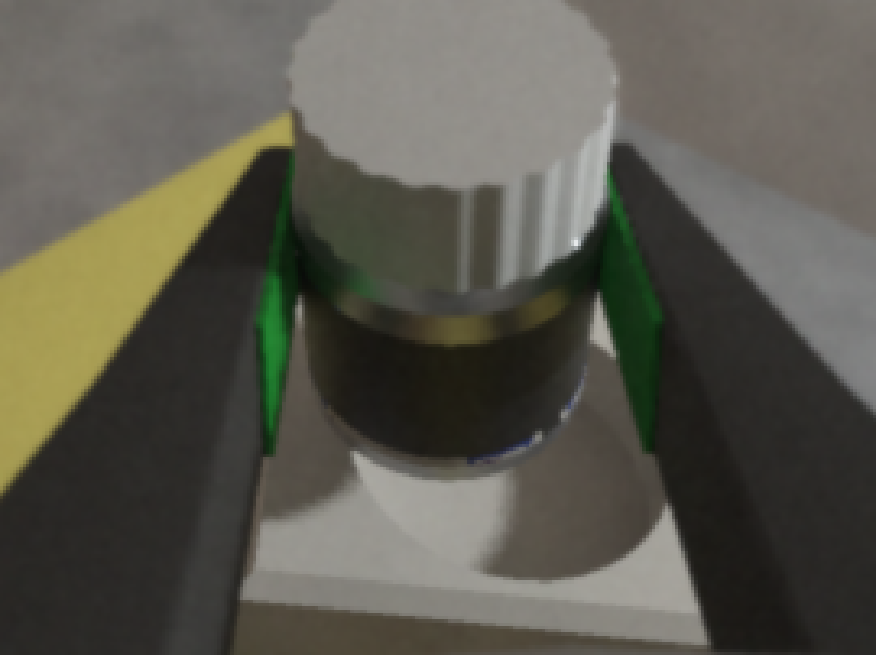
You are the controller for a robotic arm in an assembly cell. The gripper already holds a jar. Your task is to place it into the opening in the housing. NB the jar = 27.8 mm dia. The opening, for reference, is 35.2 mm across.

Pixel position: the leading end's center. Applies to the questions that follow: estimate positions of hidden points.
(446, 370)
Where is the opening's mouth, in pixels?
(511, 432)
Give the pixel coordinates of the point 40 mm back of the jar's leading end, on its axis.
(451, 77)
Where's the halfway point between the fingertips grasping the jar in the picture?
(445, 194)
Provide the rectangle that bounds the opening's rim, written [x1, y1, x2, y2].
[348, 308, 672, 581]
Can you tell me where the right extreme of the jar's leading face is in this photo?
(560, 397)
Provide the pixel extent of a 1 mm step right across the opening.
9.5
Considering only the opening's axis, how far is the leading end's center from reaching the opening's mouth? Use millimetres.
8.6 mm
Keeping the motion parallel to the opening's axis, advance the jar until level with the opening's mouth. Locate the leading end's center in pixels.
(432, 422)
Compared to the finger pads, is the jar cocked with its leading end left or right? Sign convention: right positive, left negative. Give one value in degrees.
0
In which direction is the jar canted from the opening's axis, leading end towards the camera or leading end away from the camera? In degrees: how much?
Away, 7°
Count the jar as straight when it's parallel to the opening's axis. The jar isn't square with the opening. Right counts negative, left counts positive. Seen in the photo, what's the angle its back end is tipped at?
8°
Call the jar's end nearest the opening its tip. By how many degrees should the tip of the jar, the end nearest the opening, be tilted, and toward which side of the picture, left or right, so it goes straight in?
8° to the left
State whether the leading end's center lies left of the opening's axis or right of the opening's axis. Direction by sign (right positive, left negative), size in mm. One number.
-8.3
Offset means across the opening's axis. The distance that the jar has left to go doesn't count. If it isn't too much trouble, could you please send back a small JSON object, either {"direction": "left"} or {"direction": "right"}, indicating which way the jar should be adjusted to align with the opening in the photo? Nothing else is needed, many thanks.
{"direction": "right"}
